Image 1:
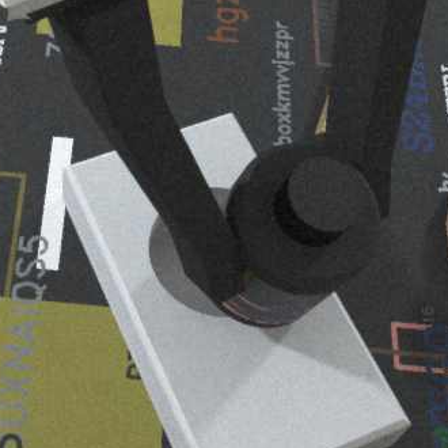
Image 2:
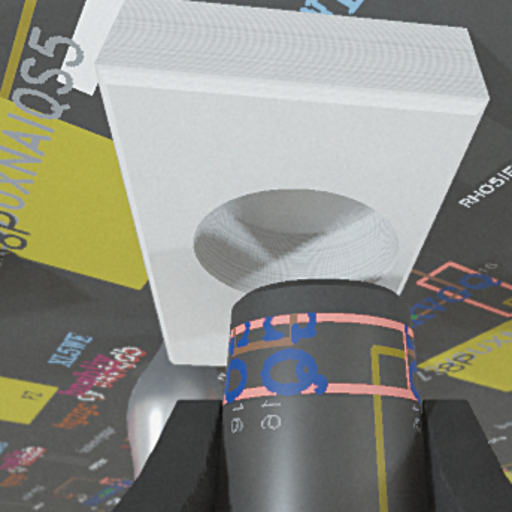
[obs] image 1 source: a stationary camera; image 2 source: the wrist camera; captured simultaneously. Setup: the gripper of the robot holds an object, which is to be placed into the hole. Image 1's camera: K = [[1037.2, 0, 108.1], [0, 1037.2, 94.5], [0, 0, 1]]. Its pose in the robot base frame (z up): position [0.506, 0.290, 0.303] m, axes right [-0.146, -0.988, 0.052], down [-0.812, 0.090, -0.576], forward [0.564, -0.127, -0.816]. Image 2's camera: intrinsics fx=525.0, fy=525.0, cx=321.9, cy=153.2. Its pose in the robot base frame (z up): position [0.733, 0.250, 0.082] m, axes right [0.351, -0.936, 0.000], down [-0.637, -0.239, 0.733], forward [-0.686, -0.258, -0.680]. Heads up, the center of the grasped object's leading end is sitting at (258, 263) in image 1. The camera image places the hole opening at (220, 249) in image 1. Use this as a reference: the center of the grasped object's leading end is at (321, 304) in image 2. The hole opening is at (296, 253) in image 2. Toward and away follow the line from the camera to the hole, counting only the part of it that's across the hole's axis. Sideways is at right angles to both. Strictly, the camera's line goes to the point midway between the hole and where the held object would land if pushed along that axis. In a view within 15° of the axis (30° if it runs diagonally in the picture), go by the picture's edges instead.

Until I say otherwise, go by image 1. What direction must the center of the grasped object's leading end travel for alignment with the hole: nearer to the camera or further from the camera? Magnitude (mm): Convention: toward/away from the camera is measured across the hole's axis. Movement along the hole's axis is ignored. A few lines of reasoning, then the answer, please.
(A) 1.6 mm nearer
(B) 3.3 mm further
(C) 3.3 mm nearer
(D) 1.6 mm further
Image 1: leading end at (258, 263), hole at (220, 249)
Image 2: leading end at (321, 304), hole at (296, 253)
Let g be the gap along the axis, d the offset away from image 1's camera, and s the offset to the right in image 1
s ≈ 12.0 mm
In image 1 it looks -0.5 mm out along the axis: 0.47 g + 0.88 d - 0.03 s = -0.5
In image 2 it looks 10.9 mm out along the axis: 0.85 g - 0.36 d + 0.39 s = 10.9
Solving: g = 5.9 mm, d = -3.3 mm
Answer: B
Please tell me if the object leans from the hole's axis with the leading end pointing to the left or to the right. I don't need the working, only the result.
Left
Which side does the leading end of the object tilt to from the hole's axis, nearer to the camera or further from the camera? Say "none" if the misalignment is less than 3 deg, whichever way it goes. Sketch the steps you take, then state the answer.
Leading end at (258, 263)
50 mm back along its center line: (313, 206)
If it were straight, that would be at (291, 177)
The difference has a component of 18.9 px nearer to the camera
At about 3.32 px/mm, that's 18.9 / 3.32 = 5.7 mm
Its tail end leans asin(5.7 / 50) = 7° that way, so its leading end points further from the camera
Answer: Further
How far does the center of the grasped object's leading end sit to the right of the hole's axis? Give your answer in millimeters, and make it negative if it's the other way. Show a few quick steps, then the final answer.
Leading end at (258, 263), hole at (220, 249)
Gap along the axis ≈ 6.0 mm
Pushed straight in, it lands at (254, 272)
Its miss has a component of 40.4 px to the right
Scale that way ≈ 3.37 px/mm
Offset = 40.4 / 3.37 = 12.0 mm
Answer: +12.0
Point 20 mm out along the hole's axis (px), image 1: (229, 218)
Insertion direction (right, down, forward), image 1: [-0.05, 0.58, 0.82]
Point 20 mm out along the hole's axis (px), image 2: (293, 345)
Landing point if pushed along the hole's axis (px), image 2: (321, 279)
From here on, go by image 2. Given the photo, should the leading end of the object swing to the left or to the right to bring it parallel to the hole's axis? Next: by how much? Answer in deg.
Right, 1 deg
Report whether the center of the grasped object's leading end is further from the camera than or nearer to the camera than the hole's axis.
Further
